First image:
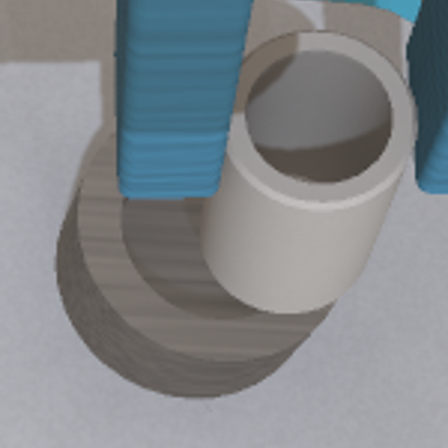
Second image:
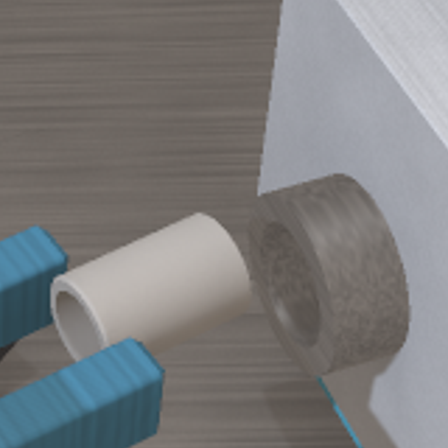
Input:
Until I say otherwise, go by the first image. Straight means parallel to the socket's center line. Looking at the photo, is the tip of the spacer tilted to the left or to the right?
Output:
To the right.
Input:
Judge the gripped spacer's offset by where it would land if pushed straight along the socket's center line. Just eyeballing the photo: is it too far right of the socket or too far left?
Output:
It's too far right.
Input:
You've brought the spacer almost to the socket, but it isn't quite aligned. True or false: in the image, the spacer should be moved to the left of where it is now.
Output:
True
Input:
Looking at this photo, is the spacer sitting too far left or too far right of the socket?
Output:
It's sitting too far right.
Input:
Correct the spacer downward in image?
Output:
No
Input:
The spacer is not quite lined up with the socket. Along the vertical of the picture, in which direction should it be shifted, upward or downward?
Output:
Upward
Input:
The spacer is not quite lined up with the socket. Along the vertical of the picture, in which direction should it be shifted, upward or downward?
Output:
Upward
